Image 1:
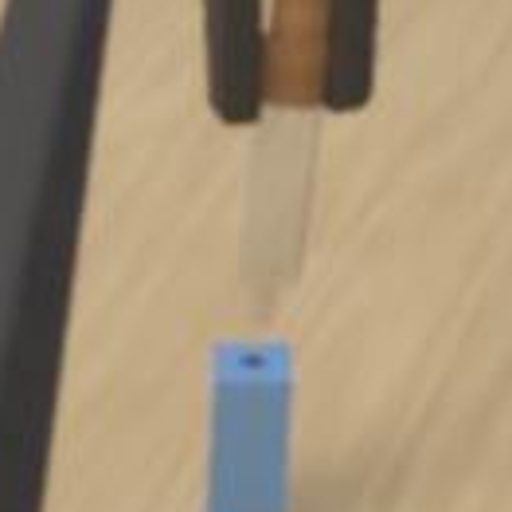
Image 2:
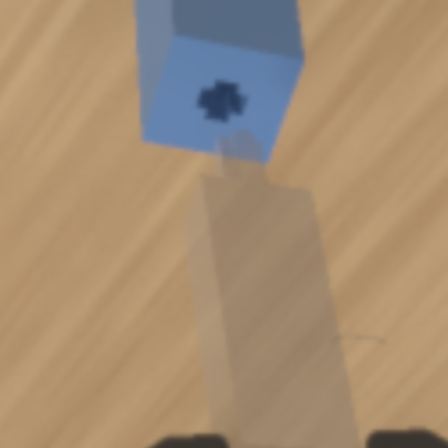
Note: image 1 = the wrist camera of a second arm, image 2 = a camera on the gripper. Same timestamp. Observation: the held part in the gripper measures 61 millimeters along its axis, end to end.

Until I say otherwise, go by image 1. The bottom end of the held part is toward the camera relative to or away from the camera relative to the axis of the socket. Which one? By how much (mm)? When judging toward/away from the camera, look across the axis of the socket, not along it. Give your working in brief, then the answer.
Image 1: leading end at (259, 319), socket at (252, 361)
Image 2: leading end at (236, 145), socket at (222, 101)
Let g be the gap along the axis, d the offset away from image 1's camera, and s the offset to the right in image 1
s ≈ 0.7 mm
In image 1 it looks 6.1 mm out along the axis: 0.88 g + 0.48 d = 6.1
In image 2 it looks 3.8 mm out along the axis: 0.63 g - 0.72 d + 0.29 s = 3.8
Solving: g = 6.5 mm, d = 0.7 mm
So: Away, 0.7 mm
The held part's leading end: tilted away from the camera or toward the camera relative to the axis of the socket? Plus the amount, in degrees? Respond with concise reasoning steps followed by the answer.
Leading end at (259, 319)
50 mm back along its center line: (300, 9)
If it were straight, that would be at (276, 3)
The difference has a component of 4.0 px toward the camera
At about 2.23 px/mm, that's 4.0 / 2.23 = 1.8 mm
Its rear end leans asin(1.8 / 50) = 2° that way, so its leading end points away from the camera
So: Away, 2°
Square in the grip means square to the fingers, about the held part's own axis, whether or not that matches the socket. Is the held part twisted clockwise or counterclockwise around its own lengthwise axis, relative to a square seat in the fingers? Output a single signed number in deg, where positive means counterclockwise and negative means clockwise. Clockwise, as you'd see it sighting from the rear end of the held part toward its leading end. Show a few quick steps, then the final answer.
Across its leading end, its midline runs from (246, 319) to (272, 320)
Square in the fingers, that would run from (247, 321) to (271, 318)
So it's rolled about 17° clockwise
So: -17
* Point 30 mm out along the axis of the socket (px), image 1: (262, 177)
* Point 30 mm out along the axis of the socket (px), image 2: (244, 346)
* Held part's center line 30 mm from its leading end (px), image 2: (281, 415)
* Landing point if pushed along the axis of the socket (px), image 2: (232, 96)
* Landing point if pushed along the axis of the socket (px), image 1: (257, 359)
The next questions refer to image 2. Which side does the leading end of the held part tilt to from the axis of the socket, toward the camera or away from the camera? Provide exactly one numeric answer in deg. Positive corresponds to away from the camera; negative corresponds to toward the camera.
-3
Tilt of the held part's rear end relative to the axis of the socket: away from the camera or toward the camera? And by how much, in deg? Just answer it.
Away, 3°
